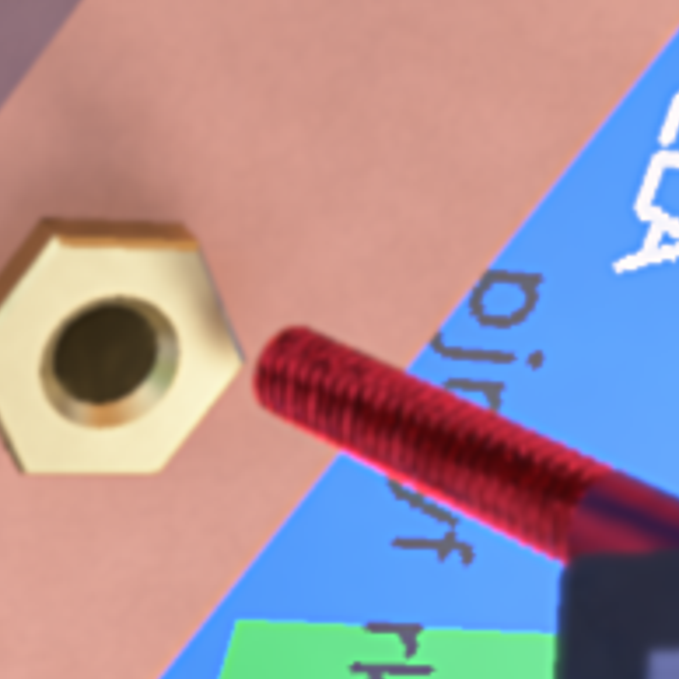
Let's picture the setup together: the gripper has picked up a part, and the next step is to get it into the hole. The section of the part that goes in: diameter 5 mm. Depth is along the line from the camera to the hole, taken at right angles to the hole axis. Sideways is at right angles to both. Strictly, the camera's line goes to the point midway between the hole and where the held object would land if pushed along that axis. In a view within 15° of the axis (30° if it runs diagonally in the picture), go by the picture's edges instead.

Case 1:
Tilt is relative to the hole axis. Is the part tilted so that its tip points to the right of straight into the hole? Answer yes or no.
no

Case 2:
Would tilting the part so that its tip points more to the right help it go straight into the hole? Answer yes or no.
yes

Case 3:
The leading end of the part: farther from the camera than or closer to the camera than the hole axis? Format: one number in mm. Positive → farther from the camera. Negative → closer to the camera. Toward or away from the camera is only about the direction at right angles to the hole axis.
5.0

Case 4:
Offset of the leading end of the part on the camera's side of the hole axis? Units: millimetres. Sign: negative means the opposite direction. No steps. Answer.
-5.0
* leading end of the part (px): (284, 368)
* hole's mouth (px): (110, 362)
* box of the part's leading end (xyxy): [250, 323, 317, 411]
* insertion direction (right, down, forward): [-0.25, -0.34, 0.91]
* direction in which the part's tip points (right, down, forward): [-0.60, -0.26, 0.76]
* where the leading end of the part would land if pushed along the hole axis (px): (265, 345)
